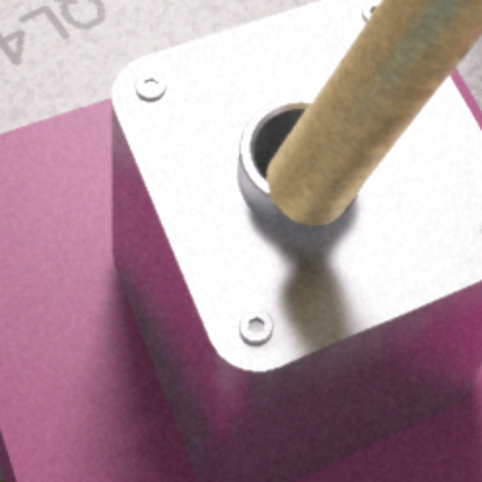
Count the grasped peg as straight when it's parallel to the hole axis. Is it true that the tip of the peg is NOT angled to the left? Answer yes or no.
no
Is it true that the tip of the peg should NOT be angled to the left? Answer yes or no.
yes
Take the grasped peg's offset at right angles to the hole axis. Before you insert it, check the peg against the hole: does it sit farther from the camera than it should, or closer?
Closer
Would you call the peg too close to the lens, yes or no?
Yes
